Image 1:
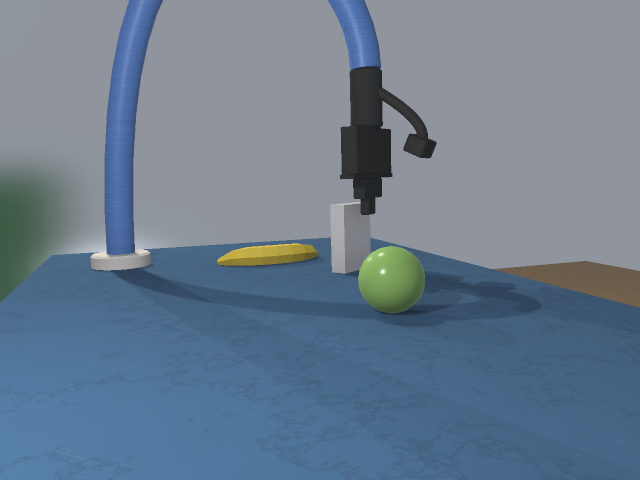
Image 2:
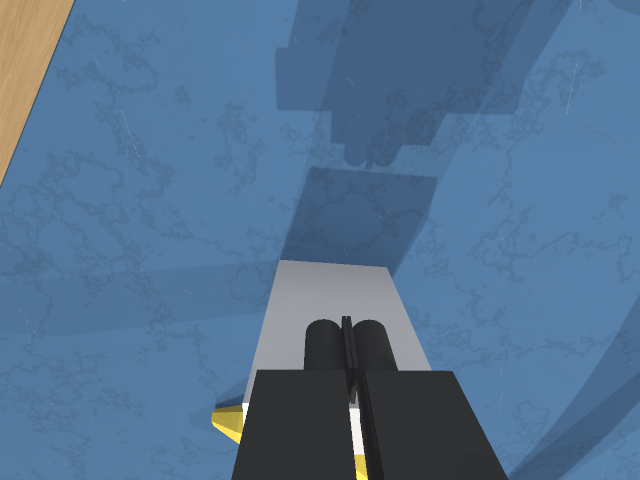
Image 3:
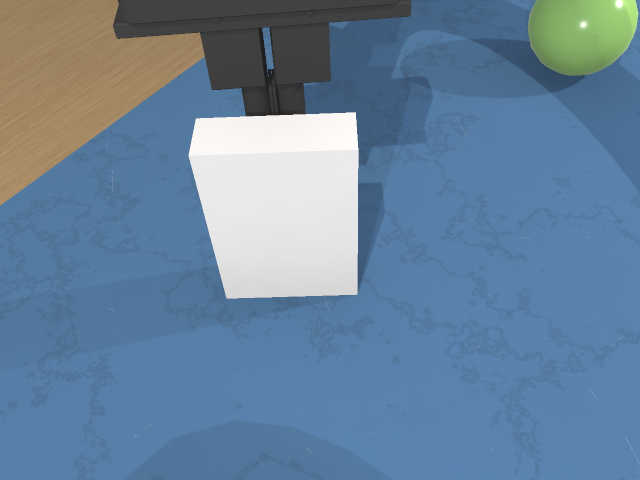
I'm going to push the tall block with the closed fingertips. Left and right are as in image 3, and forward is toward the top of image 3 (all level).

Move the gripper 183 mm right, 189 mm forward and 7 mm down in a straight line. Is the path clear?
Yes.
